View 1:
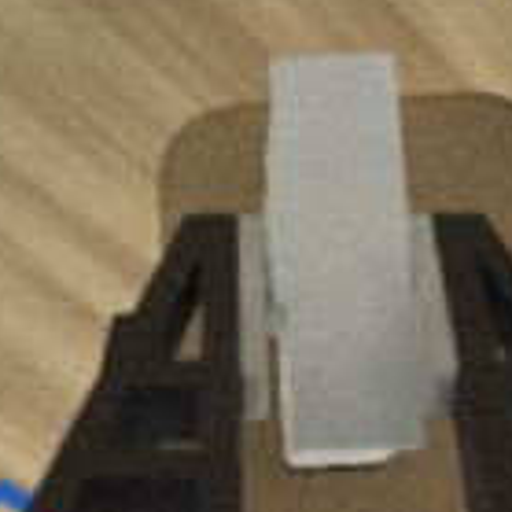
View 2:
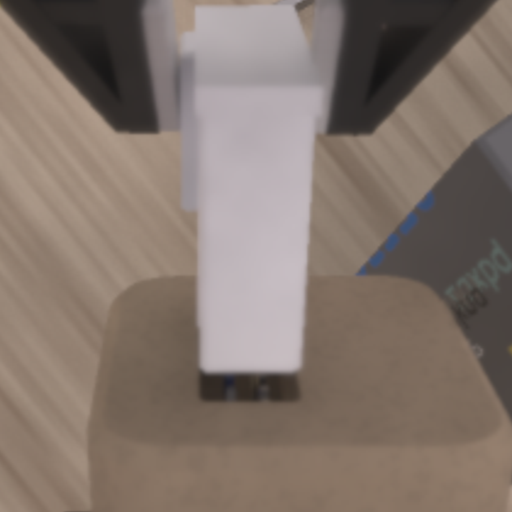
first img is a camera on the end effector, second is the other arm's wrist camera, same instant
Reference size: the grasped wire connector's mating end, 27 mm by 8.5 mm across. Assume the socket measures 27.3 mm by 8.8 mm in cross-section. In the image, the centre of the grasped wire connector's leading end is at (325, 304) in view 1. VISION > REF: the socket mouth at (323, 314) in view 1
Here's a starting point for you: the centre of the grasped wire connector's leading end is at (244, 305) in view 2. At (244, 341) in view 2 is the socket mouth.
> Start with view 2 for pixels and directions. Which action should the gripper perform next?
Swing the grasped wire connector's tail end 4° further from the camera, pivoting on its leading end. Then push it straight in.
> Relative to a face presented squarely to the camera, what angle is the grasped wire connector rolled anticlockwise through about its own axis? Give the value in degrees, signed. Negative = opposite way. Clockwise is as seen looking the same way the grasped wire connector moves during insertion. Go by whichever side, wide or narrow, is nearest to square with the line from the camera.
+3
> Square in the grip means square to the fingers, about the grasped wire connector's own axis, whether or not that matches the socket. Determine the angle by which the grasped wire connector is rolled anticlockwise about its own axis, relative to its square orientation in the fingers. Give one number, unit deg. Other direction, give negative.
+3
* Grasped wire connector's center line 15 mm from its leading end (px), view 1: (338, 269)
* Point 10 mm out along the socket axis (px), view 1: (331, 284)
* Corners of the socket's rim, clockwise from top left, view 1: (263, 168), (361, 162), (387, 468), (283, 474)
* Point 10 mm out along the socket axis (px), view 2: (247, 237)
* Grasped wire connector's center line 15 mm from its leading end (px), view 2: (248, 141)
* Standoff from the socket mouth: 3.5 mm
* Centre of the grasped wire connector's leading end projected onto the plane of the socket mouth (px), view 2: (243, 341)
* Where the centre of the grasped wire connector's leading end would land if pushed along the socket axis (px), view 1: (322, 314)
